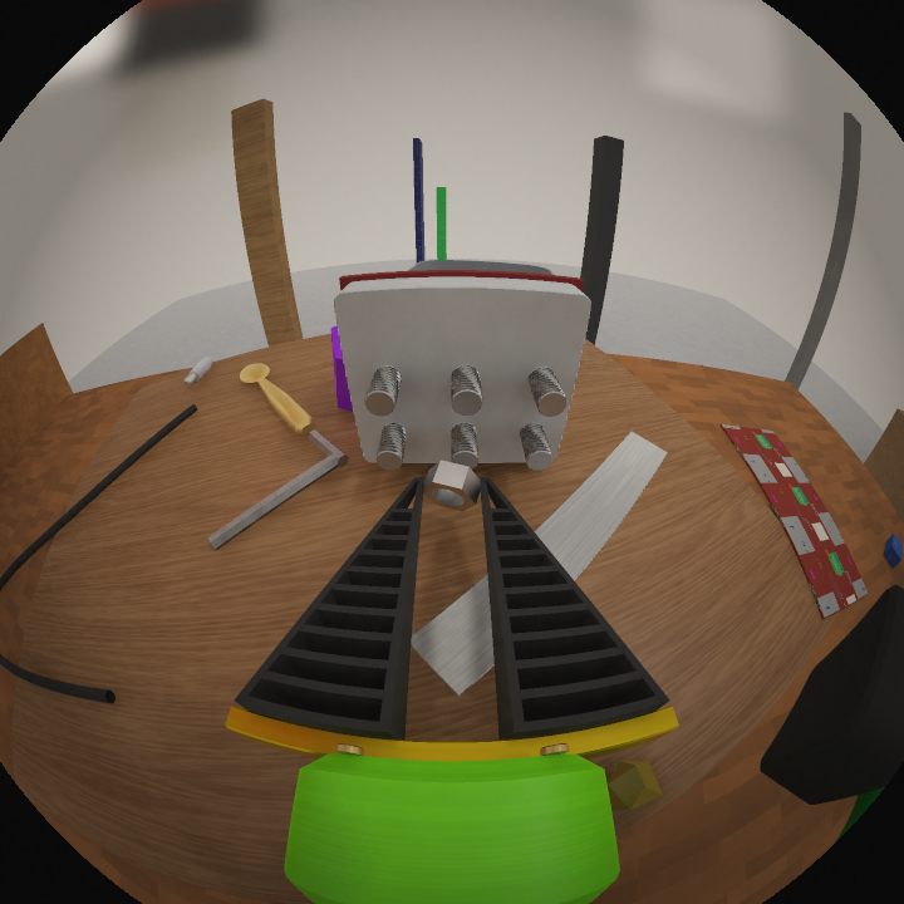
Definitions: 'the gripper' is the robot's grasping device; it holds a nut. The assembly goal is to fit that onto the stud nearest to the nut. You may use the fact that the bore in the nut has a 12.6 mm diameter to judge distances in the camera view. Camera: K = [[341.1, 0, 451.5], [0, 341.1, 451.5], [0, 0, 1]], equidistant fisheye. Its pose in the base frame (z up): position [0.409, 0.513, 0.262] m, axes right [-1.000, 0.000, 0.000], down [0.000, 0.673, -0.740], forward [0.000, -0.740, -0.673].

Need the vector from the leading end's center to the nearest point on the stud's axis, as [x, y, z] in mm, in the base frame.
[-4.0, 0.0, -0.9]

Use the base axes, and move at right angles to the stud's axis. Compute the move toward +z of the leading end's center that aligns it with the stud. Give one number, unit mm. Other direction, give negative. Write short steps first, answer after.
Move to the right ≈ 4.0 mm, along [-1.00, 0.00, 0.04]
Move further from the camera ≈ 1.0 mm, along [-0.04, 0.00, -1.00]
z: 4.0 × 0.04 + 1.0 × -1.0 = -0.8 mm
Answer: -0.8

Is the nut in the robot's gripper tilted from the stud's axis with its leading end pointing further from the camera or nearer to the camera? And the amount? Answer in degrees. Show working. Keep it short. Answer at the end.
Leading end at (455, 475)
10 mm back along its center line: (448, 497)
If it were straight, that would be at (455, 494)
The difference has a component of 3.6 px further from the camera
At about 1.69 px/mm, that's 3.6 / 1.69 = 2.1 mm
Its back end leans asin(2.1 / 10) = 12° that way, so its leading end points nearer to the camera
Answer: Nearer, 12°

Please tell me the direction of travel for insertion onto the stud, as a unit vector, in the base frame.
[0.00, -1.00, 0.00]

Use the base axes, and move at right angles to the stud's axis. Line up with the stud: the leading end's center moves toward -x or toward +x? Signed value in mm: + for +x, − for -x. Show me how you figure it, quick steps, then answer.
Move to the right ≈ 4.0 mm, along [-1.00, 0.00, 0.04]
Move further from the camera ≈ 1.0 mm, along [-0.04, 0.00, -1.00]
x: 4.0 × -1.0 + 1.0 × -0.04 = -4.0 mm
Answer: -4.0

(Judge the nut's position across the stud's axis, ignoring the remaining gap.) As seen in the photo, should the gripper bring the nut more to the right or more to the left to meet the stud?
It should bring it more to the right.
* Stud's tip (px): (465, 461)
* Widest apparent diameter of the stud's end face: 27 px
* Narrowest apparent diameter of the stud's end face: 20 px
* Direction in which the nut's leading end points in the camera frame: [0.29, -0.79, 0.54]
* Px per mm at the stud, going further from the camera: 1.7
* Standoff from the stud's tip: 9.0 mm
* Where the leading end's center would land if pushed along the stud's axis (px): (455, 460)
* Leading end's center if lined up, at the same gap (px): (465, 477)
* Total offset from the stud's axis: 4.1 mm
